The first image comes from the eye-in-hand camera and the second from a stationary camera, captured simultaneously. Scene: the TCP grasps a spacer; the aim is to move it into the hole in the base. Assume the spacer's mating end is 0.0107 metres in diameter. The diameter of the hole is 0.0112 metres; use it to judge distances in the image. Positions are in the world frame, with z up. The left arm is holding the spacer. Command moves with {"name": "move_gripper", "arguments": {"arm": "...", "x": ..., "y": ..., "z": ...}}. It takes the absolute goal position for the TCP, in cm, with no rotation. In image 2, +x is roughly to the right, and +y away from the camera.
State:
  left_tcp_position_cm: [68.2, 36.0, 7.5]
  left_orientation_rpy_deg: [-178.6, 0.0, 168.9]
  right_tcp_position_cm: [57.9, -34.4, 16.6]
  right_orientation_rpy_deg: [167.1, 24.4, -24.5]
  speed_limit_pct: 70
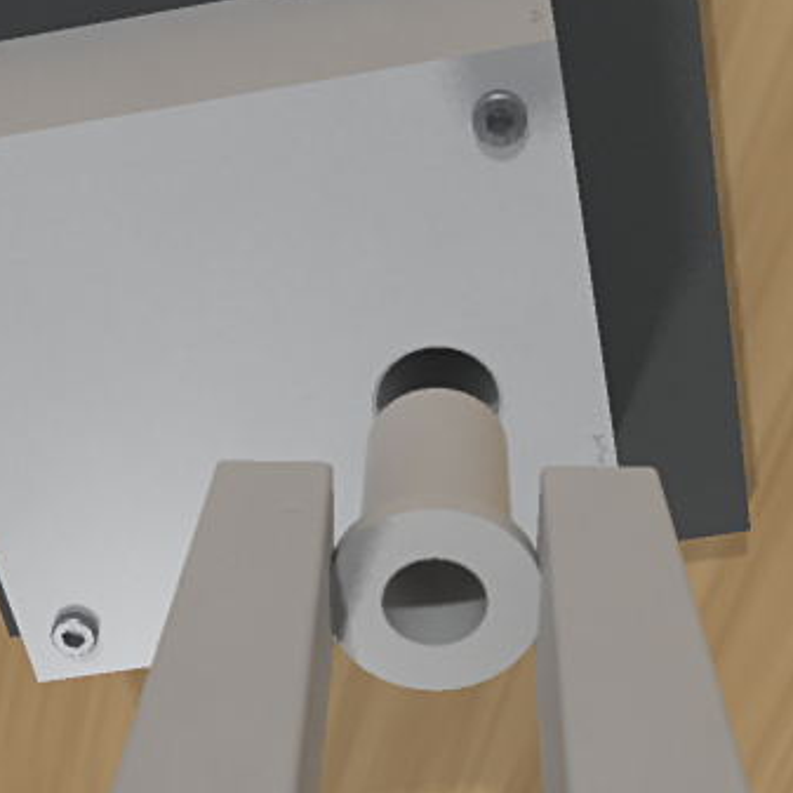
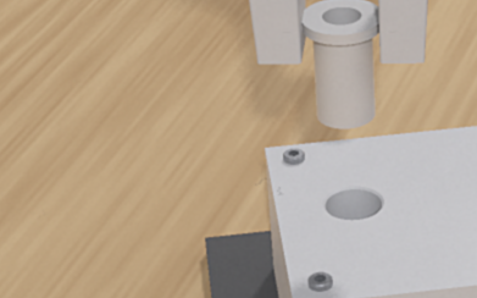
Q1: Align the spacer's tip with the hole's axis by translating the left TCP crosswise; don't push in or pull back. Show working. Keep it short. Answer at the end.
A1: Now at [68.2, 36.0, 7.5]
Move by [0.2, 1.0, 0.0]
x: 68.2 + 0.2 = 68.4
y: 36.0 + 1.0 = 37.0
z: 7.5 + 0.0 = 7.5
=> {"name": "move_gripper", "arguments": {"arm": "left", "x": 68.4, "y": 37.0, "z": 7.5}}
